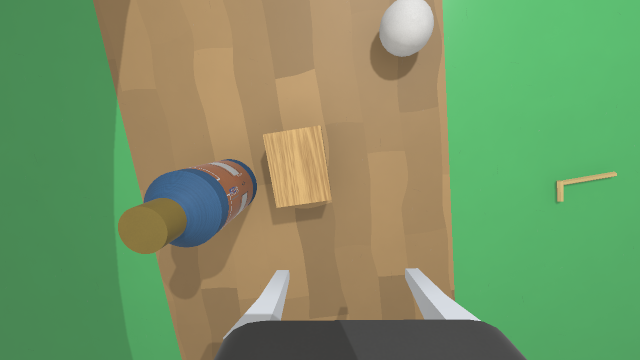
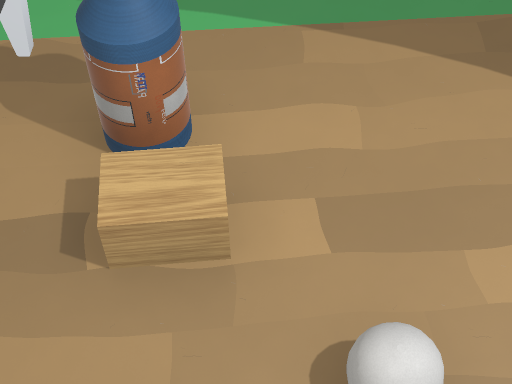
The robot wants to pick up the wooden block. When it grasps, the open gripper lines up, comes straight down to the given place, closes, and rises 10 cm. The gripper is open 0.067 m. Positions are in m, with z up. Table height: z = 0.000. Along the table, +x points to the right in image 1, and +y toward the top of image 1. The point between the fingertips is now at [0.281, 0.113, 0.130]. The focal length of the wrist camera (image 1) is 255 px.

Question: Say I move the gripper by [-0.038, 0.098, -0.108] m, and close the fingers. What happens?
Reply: The fingers miss it, and close on air.

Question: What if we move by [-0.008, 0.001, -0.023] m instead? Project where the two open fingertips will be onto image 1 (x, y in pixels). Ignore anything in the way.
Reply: [282, 253] and [382, 251]

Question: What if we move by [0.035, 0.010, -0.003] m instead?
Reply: [348, 255] and [464, 253]
